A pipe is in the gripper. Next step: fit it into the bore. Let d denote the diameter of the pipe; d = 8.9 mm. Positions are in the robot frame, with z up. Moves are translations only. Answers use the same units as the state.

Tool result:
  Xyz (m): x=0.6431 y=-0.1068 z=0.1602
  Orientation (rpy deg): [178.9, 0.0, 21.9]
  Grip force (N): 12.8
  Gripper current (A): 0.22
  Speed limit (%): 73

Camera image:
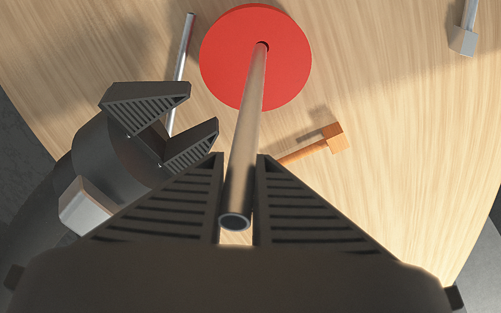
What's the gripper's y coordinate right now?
-0.1068 m

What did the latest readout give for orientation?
[178.9, 0.0, 21.9]
